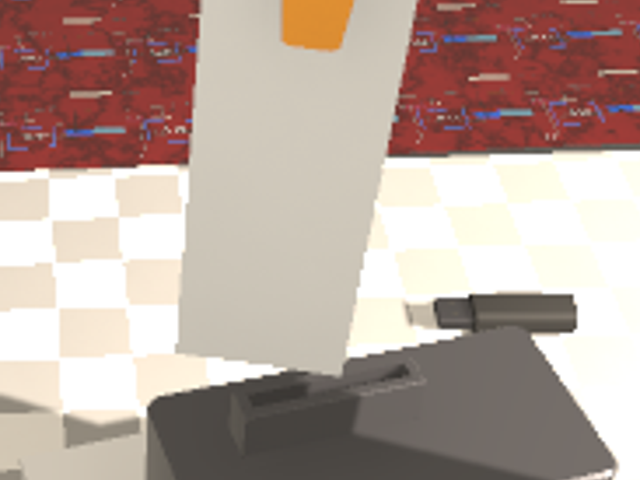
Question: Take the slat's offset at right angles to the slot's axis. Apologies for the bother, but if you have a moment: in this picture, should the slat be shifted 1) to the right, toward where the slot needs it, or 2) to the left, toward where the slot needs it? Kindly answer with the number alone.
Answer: 1
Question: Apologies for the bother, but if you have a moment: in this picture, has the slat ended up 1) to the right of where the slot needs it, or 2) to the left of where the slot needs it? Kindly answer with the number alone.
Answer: 2
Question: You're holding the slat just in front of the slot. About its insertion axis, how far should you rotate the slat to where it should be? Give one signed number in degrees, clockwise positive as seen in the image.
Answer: -26°
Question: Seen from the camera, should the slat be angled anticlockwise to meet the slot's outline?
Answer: Yes
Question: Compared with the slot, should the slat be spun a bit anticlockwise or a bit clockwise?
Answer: anticlockwise
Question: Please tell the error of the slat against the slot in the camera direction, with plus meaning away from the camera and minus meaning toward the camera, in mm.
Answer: -8 mm
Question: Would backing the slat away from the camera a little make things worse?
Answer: No
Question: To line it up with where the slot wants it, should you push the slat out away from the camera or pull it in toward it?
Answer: Push out
